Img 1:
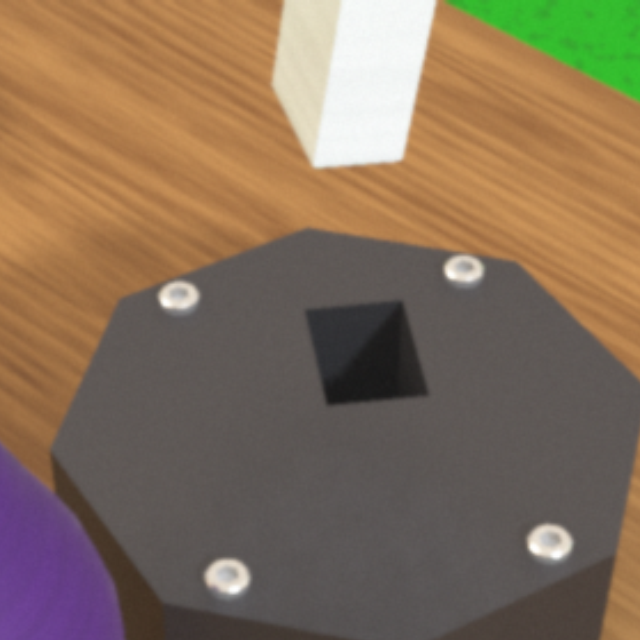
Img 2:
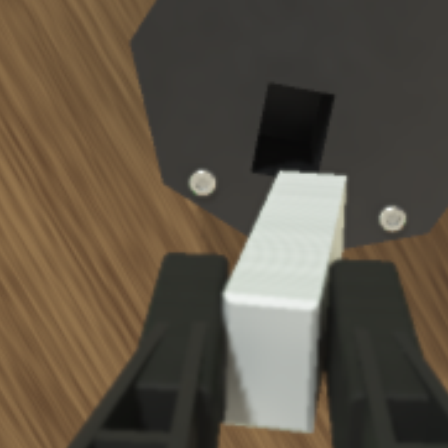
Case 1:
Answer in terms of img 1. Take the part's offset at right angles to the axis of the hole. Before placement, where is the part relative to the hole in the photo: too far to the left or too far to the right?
It's too far to the left.

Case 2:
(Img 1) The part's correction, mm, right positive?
6 mm

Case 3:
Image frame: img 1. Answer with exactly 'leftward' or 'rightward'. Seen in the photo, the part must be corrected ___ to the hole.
rightward

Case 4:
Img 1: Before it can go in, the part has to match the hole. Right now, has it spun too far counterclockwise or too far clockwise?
counterclockwise

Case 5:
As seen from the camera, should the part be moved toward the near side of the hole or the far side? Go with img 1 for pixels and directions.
near

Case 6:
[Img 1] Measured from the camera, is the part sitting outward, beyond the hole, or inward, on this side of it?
Outward

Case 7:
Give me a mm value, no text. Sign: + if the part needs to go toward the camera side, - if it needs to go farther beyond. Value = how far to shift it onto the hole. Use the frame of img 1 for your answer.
6

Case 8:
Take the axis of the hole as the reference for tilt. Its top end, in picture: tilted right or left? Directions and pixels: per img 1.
right

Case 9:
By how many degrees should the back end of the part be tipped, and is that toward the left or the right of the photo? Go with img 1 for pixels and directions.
7°, toward the left.
